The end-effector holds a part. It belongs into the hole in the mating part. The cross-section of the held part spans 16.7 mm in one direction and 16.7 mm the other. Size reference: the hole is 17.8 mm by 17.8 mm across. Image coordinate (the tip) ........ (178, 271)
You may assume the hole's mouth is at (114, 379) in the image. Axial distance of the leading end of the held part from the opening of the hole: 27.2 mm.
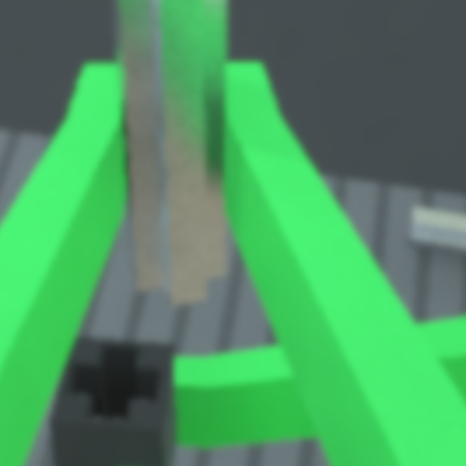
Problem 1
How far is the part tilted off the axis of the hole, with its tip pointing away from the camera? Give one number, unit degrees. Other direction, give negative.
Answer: -0.4

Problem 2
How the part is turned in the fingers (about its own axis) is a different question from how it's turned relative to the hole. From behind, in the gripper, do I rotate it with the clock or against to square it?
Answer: with

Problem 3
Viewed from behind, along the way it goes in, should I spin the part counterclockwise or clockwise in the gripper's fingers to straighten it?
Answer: clockwise

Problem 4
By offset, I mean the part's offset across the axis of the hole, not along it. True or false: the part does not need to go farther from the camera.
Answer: True

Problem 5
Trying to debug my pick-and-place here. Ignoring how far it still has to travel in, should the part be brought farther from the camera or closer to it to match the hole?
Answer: Closer

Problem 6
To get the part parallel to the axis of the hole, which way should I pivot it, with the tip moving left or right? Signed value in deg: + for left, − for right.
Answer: 1.2

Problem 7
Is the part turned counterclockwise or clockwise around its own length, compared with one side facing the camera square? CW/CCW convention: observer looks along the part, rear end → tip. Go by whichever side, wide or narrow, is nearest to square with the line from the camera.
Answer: Counterclockwise

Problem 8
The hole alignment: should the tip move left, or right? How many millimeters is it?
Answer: 12.8 mm left

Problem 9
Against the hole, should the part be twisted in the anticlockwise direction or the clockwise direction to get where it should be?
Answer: clockwise

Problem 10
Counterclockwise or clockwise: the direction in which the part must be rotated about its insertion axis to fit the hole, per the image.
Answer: clockwise

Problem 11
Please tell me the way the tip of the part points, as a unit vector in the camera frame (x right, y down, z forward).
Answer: [0.04, 0.83, 0.55]

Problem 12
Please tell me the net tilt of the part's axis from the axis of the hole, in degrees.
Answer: 1.2
